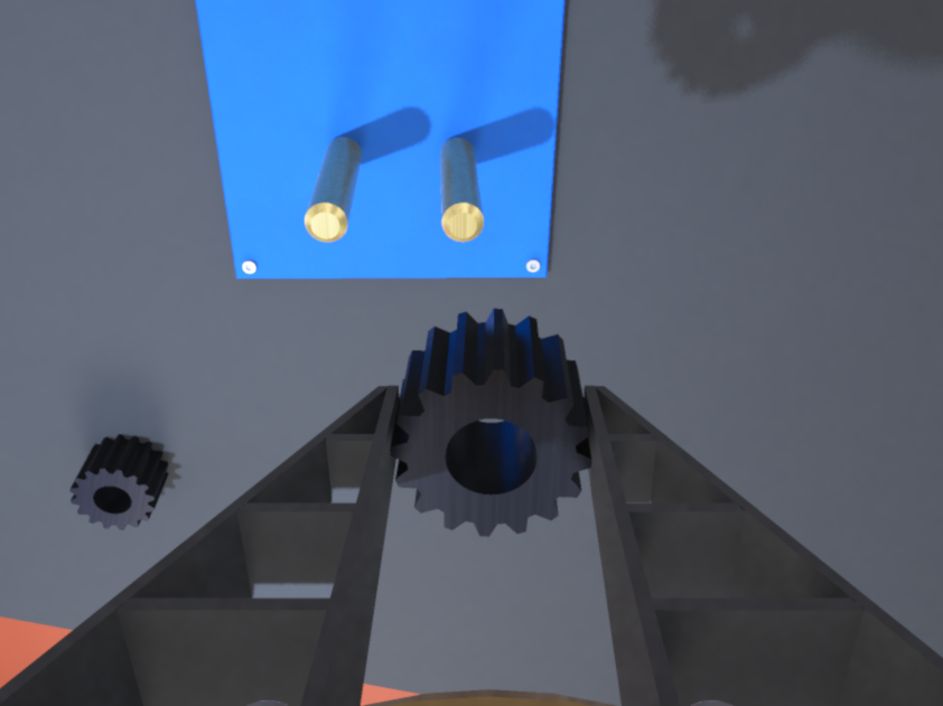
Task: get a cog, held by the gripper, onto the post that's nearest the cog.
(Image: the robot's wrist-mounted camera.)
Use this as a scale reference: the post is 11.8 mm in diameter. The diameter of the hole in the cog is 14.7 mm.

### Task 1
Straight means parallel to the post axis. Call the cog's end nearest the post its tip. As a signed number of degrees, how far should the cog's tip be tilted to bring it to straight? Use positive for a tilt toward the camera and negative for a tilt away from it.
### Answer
+4°
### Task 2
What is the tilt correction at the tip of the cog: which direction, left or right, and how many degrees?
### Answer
Left, 3°
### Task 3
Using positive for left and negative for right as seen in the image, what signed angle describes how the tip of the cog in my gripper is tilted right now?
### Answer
-3°
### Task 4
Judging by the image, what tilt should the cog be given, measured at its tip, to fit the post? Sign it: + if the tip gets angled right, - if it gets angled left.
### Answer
-3°
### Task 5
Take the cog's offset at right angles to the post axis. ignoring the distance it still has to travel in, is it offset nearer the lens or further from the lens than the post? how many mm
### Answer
nearer the lens, 7 mm
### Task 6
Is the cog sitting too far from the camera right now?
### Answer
No
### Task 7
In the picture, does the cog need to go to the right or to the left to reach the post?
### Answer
It needs to go to the left.
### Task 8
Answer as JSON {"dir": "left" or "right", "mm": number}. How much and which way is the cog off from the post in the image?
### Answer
{"dir": "right", "mm": 3}
